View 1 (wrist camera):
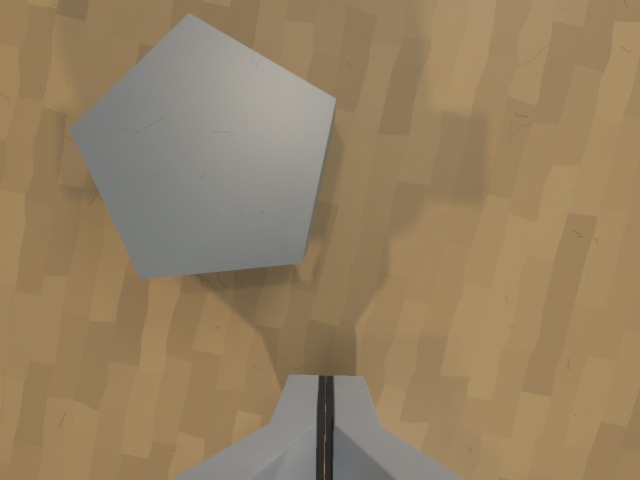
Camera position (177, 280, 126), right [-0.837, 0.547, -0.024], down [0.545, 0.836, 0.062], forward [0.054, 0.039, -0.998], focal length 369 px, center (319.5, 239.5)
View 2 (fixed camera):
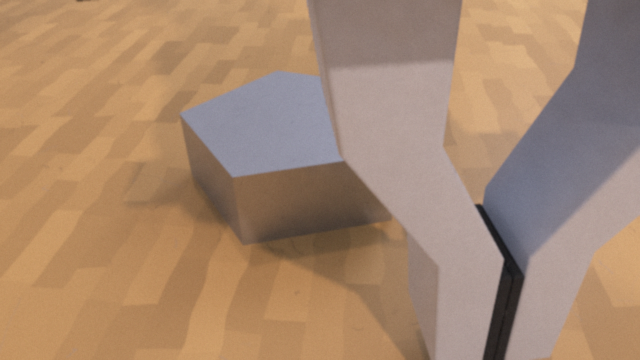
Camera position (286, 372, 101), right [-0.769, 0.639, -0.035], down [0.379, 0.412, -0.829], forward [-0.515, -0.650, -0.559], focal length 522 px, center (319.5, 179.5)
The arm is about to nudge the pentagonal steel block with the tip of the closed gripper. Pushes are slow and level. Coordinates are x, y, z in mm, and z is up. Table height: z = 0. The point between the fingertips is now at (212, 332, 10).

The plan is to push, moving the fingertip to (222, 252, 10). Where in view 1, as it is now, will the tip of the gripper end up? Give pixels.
(163, 220)

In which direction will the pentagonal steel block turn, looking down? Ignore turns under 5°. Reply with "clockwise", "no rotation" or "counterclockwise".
clockwise
